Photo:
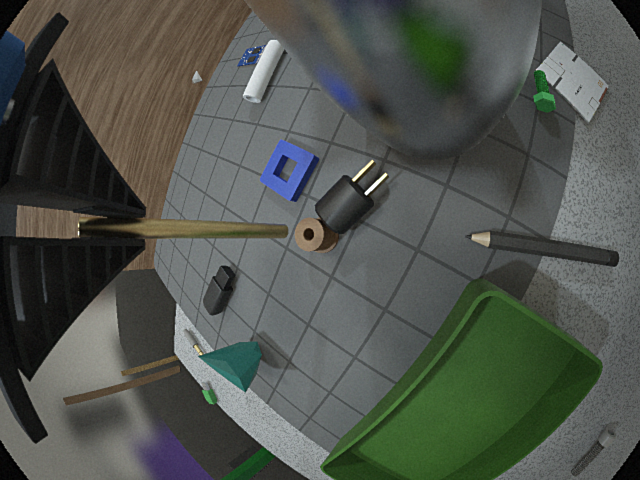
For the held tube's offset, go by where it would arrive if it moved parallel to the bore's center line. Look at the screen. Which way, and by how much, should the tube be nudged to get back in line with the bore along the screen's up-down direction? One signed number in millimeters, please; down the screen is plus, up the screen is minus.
+1.1 mm
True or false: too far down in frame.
False
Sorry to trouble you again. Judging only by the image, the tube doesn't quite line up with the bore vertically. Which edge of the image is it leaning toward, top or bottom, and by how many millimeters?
Top, 1.1 mm
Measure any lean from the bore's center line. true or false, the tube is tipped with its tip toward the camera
true
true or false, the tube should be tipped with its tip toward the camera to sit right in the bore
false
